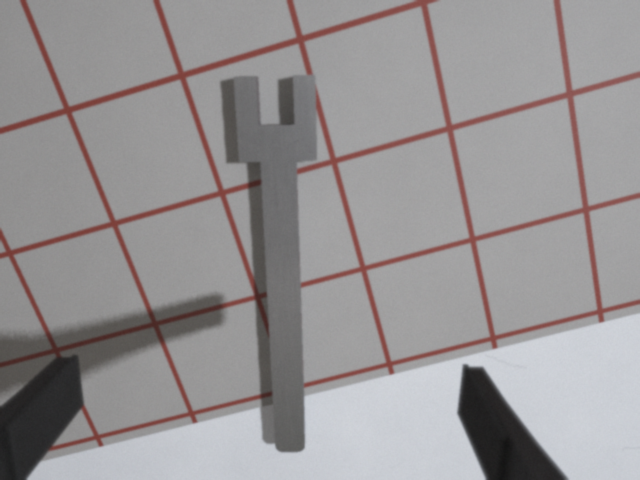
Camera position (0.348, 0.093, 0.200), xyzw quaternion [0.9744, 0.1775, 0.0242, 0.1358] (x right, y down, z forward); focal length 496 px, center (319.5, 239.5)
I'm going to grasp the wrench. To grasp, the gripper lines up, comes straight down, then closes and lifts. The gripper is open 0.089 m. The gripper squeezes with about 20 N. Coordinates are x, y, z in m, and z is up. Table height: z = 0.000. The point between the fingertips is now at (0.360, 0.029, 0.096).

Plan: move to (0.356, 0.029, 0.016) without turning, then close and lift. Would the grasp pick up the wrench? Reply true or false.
false

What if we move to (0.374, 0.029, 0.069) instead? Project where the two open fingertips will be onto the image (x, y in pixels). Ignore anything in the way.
(171, 343) and (477, 350)

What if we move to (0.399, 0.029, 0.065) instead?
(256, 364) and (549, 371)

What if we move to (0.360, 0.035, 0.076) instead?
(122, 319) and (449, 327)

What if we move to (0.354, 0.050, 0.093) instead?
(83, 288) and (470, 297)

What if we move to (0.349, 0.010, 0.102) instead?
(4, 447) and (387, 456)

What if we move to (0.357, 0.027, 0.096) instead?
(65, 382) and (442, 391)

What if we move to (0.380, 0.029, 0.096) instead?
(164, 406) and (535, 415)
